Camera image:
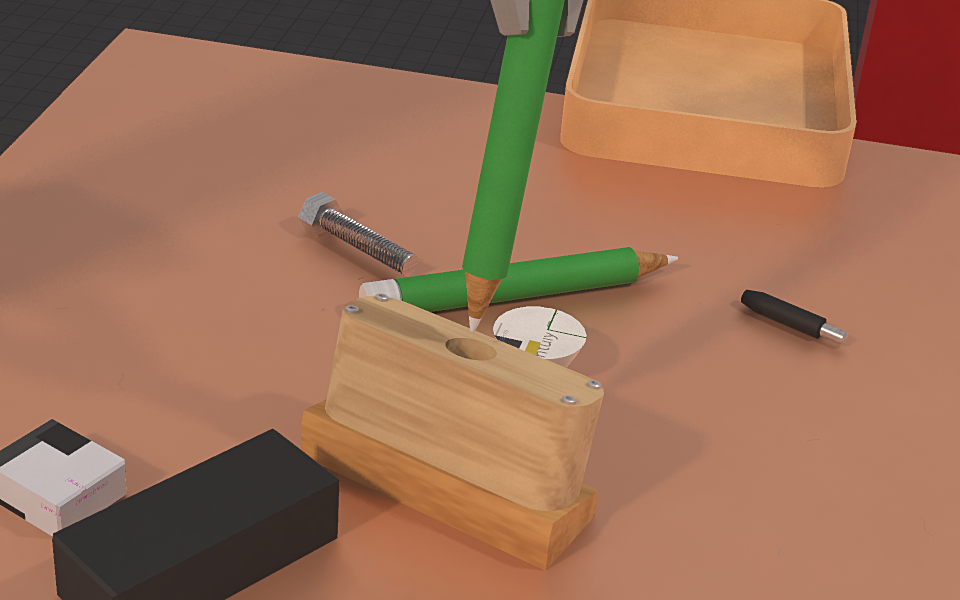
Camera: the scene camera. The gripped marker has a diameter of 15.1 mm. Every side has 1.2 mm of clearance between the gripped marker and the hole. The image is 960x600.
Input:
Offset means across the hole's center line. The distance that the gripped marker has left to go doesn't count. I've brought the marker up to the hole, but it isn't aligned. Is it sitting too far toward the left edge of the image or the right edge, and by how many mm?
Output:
The left edge, 0.8 mm
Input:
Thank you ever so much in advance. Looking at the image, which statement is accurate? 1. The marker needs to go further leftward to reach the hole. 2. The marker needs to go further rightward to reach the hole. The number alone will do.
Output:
2
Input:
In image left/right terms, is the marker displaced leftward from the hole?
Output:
Yes
